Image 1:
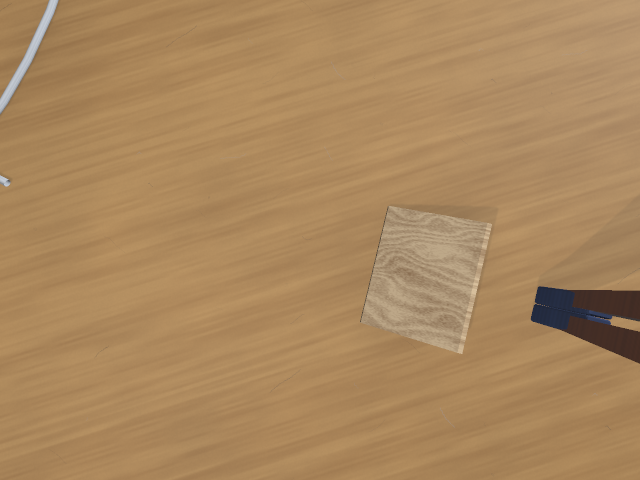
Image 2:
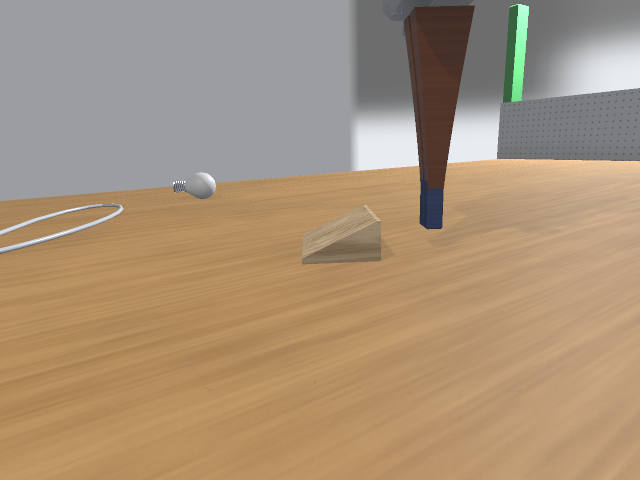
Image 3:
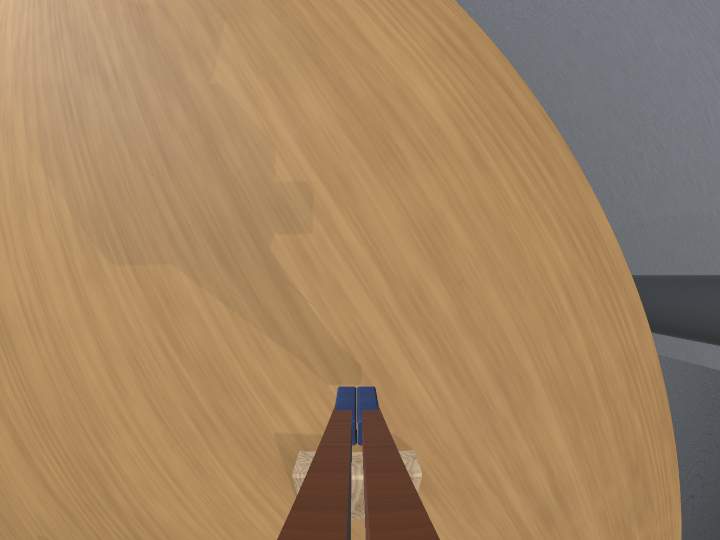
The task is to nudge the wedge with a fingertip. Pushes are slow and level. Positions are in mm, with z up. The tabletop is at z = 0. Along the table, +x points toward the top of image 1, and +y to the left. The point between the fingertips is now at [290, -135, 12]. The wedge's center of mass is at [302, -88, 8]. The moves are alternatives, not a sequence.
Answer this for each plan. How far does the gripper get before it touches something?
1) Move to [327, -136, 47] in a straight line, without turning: All the way
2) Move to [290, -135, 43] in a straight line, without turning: All the way
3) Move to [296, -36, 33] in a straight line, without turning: About 31 mm
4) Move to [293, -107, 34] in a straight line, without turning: All the way
